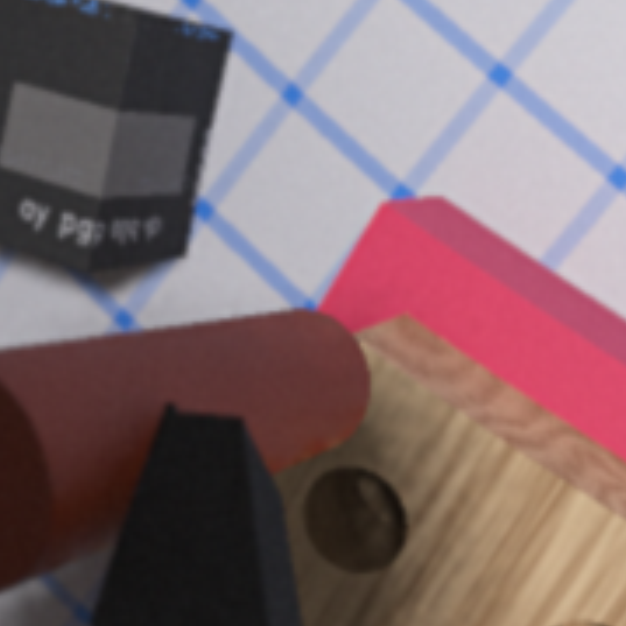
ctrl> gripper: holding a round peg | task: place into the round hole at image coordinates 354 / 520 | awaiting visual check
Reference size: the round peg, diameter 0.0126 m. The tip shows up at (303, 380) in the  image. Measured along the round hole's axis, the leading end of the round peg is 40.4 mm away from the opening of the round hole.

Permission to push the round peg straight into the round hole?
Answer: No. Tilt the round peg's rear end 3° down in the image, pivoting on its tip. Move the round peg 10 mm left and 24 mm down in the image. Then push it straight in.
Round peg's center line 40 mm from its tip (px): (70, 446)
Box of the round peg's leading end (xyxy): [238, 308, 371, 451]
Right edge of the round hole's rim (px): (408, 524)
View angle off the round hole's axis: 24°
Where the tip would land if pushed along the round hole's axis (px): (426, 325)
